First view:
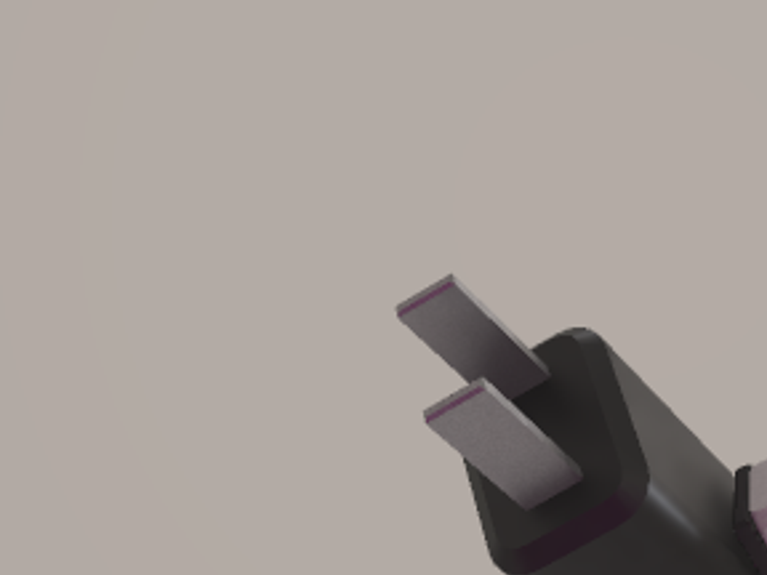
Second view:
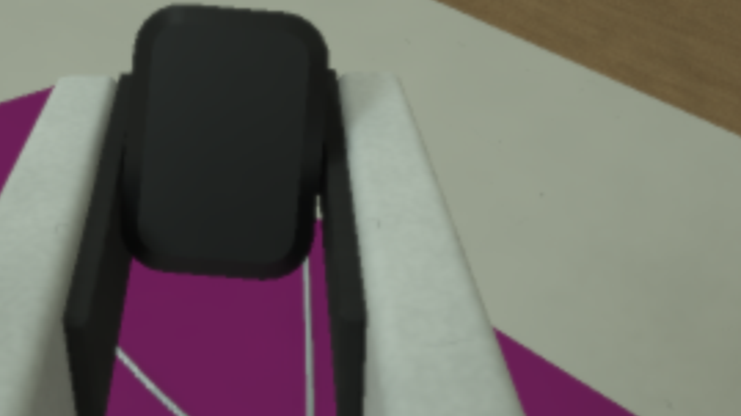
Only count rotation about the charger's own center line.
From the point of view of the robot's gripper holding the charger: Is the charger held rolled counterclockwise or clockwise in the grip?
Clockwise
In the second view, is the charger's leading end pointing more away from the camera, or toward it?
Away
